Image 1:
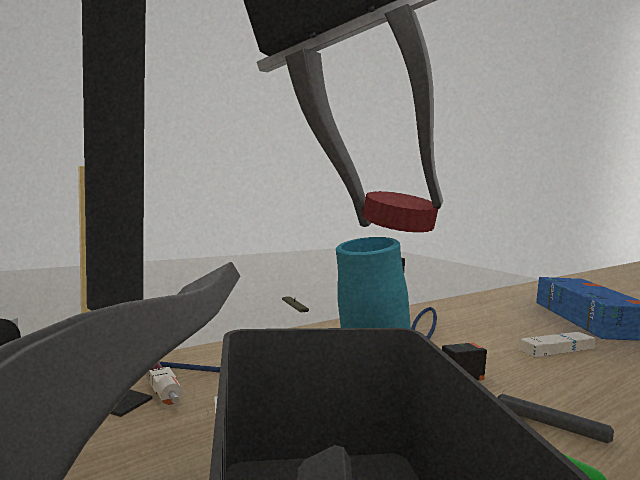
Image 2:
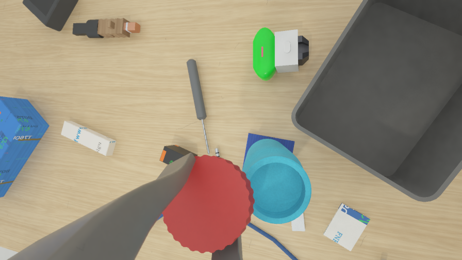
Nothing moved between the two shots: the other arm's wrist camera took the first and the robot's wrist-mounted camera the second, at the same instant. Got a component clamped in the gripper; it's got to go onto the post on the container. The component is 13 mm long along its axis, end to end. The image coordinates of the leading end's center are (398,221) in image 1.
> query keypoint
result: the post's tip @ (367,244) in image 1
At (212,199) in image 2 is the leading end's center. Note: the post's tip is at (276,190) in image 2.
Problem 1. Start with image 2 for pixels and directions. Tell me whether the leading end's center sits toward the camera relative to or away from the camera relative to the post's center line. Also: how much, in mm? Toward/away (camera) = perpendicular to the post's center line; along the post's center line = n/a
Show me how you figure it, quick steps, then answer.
Image 2: leading end at (212,199), post at (276,190)
Image 1: leading end at (398,221), post at (367,244)
Let g be the gap along the axis, d the offset away from image 2's camera, and s the offset to the right in image 2
s ≈ -30.5 mm
In image 2 it looks -3.5 mm out along the axis: 0.28 g + 0.87 d + 0.41 s = -3.5
In image 1 it looks 11.8 mm out along the axis: 0.97 g + 0.2 d - 0.15 s = 11.8
Solving: g = 5.7 mm, d = 8.5 mm
Final answer: 8.5 mm away
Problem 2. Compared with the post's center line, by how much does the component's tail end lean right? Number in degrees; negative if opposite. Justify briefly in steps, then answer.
Leading end at (212,199)
10 mm back along its center line: (205,201)
If it were straight, that would be at (208,206)
The difference has a component of 3.7 px left
At about 2.19 px/mm, that's 3.7 / 2.19 = 1.7 mm
Its tail end leans asin(1.7 / 10) = 10° that way, so its leading end points right
Final answer: -10
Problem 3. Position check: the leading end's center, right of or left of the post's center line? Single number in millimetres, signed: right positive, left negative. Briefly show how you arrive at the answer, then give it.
Leading end at (212,199), post at (276,190)
Gap along the axis ≈ 5.6 mm
Pushed straight on, it lands at (214,196)
Its miss has a component of 60.3 px left
Scale that way ≈ 1.98 px/mm
Offset = 60.3 / 1.98 = 30.5 mm
Final answer: -30.5
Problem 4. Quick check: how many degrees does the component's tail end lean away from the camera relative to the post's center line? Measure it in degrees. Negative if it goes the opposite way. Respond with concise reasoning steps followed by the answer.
Leading end at (212,199)
10 mm back along its center line: (205,201)
If it were straight, that would be at (208,206)
The difference has a component of 4.3 px toward the camera
At about 2.18 px/mm, that's 4.3 / 2.18 = 2.0 mm
Its tail end leans asin(2.0 / 10) = 12° that way, so its leading end points away from the camera
Final answer: -12
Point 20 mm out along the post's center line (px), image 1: (363,208)
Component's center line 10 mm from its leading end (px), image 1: (401,204)
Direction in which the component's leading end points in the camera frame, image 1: [-0.14, 0.94, 0.30]
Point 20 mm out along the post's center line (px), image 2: (280,203)
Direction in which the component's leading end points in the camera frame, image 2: [0.24, 0.19, 0.95]
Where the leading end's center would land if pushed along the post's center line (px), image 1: (398,230)
